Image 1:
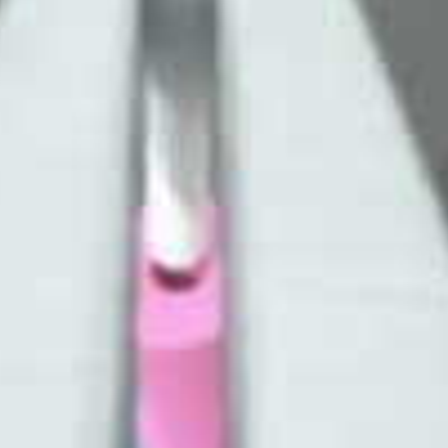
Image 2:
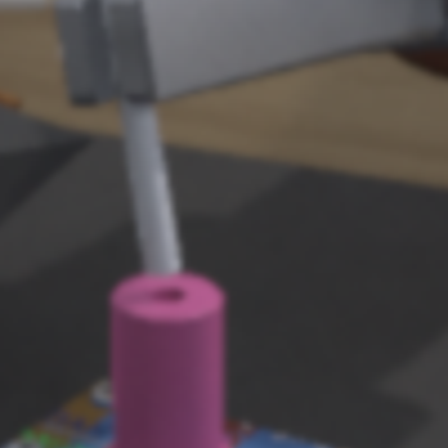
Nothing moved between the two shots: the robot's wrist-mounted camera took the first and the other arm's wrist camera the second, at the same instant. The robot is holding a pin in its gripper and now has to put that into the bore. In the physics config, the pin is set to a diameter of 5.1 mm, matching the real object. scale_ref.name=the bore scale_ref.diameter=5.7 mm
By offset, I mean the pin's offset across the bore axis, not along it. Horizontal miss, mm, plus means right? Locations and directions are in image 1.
0.6 mm
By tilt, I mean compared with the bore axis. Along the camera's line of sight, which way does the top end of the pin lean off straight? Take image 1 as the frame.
Toward the camera
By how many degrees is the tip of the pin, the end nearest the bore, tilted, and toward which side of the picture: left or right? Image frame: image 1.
11° to the left
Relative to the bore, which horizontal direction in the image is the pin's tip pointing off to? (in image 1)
Left
